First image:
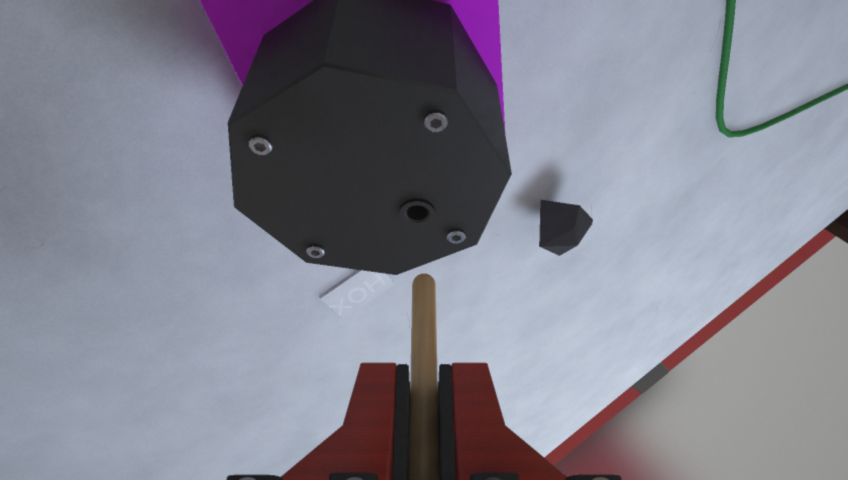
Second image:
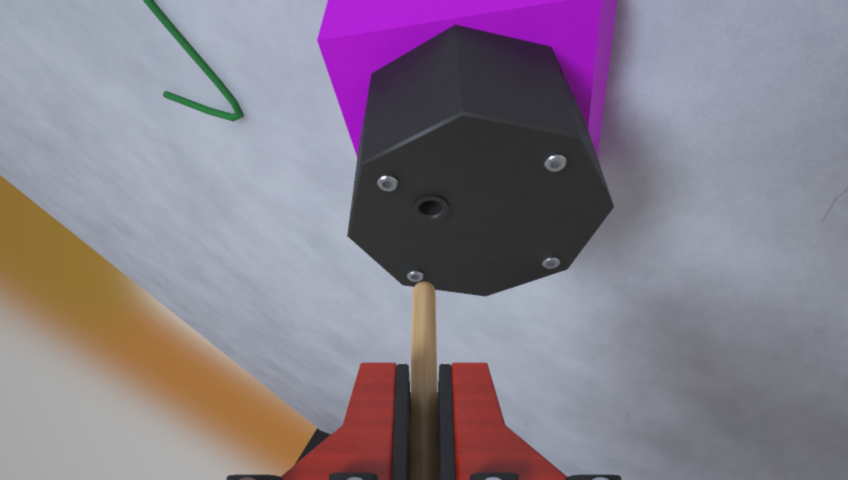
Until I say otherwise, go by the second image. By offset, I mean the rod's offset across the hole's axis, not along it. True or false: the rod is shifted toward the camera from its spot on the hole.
False

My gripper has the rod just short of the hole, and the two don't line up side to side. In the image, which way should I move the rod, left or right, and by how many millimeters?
Right, 2 mm
